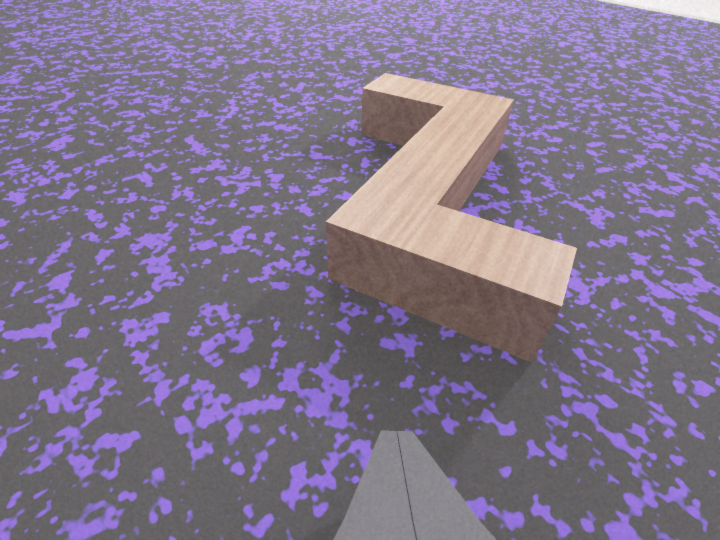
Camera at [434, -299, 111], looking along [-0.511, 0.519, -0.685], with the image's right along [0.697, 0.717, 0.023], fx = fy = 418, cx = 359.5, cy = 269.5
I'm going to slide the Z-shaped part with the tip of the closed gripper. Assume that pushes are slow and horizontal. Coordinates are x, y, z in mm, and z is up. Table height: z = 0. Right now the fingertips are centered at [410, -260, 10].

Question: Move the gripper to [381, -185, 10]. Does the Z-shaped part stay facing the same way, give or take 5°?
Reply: No.

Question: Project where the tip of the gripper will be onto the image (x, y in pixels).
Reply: [474, 253]

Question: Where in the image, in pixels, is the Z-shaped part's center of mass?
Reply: [436, 174]

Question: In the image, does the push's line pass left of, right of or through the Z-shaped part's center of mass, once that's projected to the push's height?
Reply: Right of it
